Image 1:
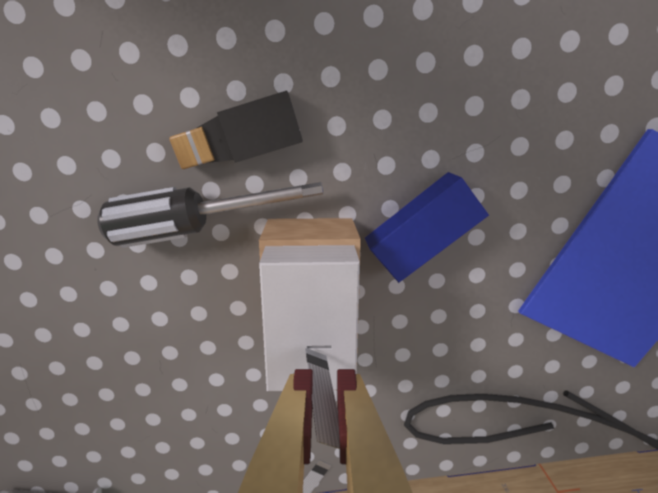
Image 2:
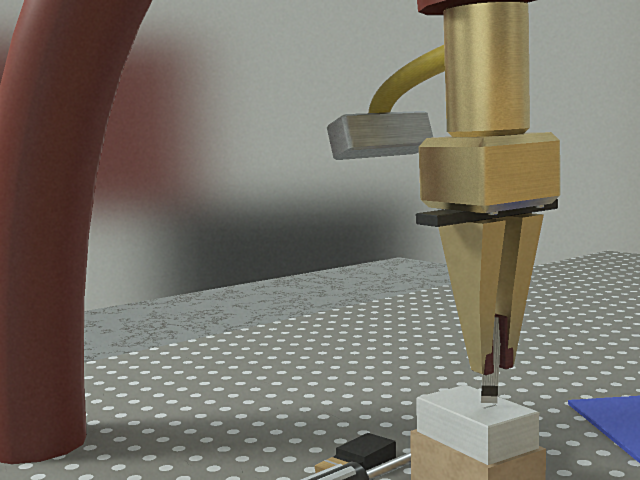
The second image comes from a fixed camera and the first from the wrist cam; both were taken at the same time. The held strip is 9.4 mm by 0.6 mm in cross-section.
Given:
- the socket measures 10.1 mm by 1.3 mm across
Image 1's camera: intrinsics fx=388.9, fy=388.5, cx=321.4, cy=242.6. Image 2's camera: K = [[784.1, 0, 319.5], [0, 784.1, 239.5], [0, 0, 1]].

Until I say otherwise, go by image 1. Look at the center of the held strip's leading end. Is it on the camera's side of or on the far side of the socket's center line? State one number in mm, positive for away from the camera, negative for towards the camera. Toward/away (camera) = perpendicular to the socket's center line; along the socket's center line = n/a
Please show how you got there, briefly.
Image 1: leading end at (315, 352), socket at (319, 347)
Image 2: leading end at (489, 403), socket at (490, 406)
Let g be the gap along the axis, d the offset away from image 1's camera, and s the offset to the right in image 1
s ≈ -1.6 mm
In image 1 it looks 1.8 mm out along the axis: 0.55 g + 0.84 d + 0.01 s = 1.8
In image 2 it looks 1.8 mm out along the axis: 0.94 g - 0.24 d + 0.24 s = 1.8
Solving: g = 2.5 mm, d = 0.5 mm
Answer: 0.5
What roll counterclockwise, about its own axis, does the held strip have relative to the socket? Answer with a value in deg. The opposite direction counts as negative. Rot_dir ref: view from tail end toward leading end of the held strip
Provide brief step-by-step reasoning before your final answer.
Across its leading end, its midline runs from (305, 348) to (325, 356)
Matched to the socket, that would run from (304, 352) to (327, 351)
So it's rolled about 27° clockwise
Answer: -27
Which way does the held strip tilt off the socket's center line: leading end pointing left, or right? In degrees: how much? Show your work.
Leading end at (315, 352)
30 mm back along its center line: (324, 401)
If it were straight, that would be at (316, 403)
The difference has a component of 7.5 px right
At about 2.99 px/mm, that's 7.5 / 2.99 = 2.5 mm
Its tail end leans asin(2.5 / 30) = 5° that way, so its leading end points left
Answer: Left, 5 deg
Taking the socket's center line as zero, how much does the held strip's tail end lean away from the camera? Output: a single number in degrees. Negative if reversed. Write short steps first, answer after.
If it were straight, the held strip would be seen about 34° from end-on
It's seen about 33° from end-on
Its tail end leans 34 - 33 = 1° towards the camera, so its leading end points away from the camera
Answer: -1
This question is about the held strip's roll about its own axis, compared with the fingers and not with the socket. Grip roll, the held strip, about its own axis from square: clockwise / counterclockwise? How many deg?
Clockwise, 27 deg
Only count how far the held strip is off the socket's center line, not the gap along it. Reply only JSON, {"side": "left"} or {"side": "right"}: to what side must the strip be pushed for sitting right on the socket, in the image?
{"side": "right"}
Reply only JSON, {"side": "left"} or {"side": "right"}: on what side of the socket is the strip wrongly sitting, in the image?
{"side": "left"}
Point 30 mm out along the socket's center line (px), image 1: (321, 397)
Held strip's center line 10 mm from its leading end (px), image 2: (489, 385)
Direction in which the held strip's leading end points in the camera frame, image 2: [-0.03, 1.00, 0.07]
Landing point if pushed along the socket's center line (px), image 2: (489, 407)
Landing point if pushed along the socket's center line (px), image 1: (315, 348)
